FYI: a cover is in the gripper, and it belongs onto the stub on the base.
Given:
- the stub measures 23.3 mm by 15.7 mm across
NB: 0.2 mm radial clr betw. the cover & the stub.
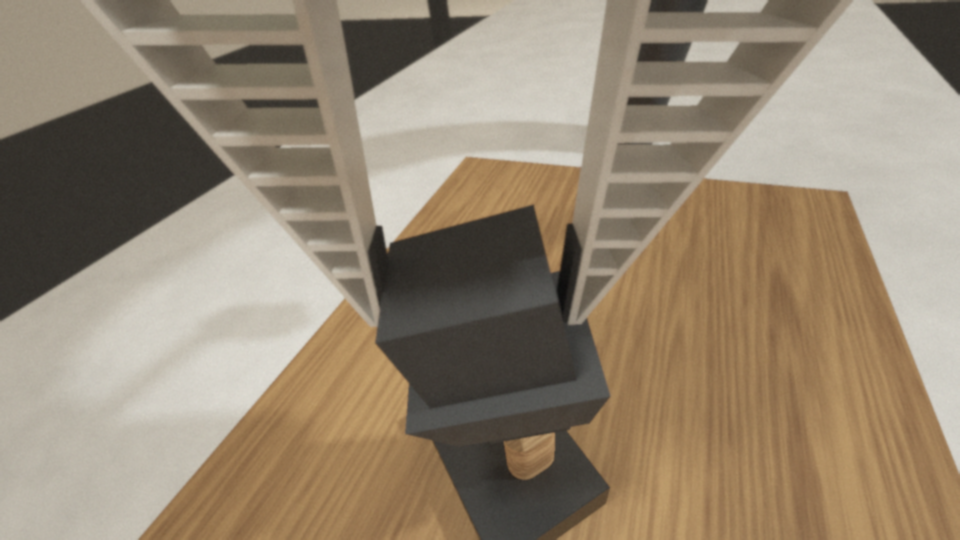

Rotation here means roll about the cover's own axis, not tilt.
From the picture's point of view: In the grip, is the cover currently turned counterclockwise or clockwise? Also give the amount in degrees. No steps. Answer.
2.4° counterclockwise
